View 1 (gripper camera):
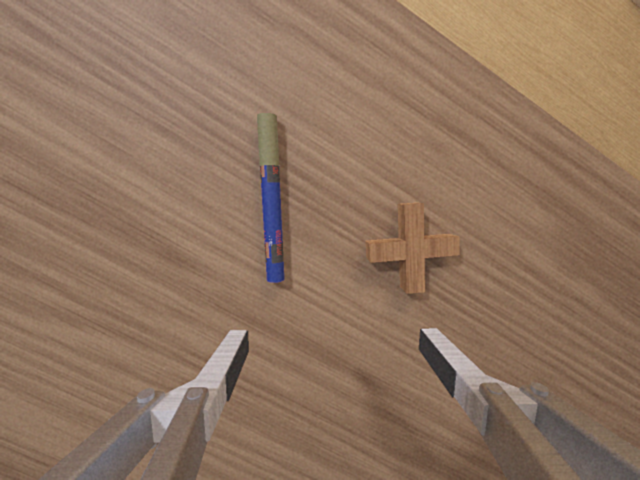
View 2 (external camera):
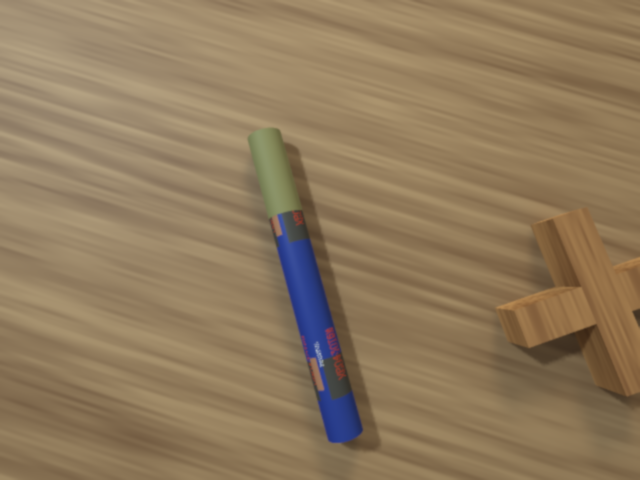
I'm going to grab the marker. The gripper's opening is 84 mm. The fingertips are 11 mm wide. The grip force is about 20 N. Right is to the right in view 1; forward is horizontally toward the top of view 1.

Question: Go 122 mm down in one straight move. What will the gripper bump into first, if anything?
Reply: The marker
